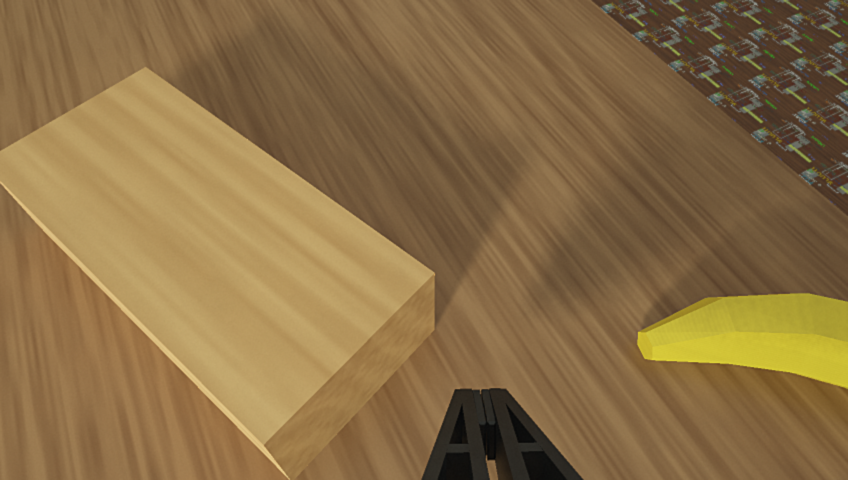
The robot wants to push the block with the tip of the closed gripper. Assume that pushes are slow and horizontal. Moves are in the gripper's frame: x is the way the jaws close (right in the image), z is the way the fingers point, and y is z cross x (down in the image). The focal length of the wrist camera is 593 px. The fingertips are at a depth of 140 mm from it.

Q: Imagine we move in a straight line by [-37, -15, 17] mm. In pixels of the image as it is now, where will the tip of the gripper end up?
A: [330, 323]

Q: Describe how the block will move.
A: It slides along with almost no turn.

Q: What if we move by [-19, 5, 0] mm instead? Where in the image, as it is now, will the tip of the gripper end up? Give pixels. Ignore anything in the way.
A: [399, 426]

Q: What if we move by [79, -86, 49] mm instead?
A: [746, 39]

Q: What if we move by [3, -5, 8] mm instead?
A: [488, 371]

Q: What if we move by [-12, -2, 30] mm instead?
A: [428, 348]

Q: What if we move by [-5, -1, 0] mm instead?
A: [457, 404]

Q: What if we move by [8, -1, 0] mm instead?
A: [513, 402]
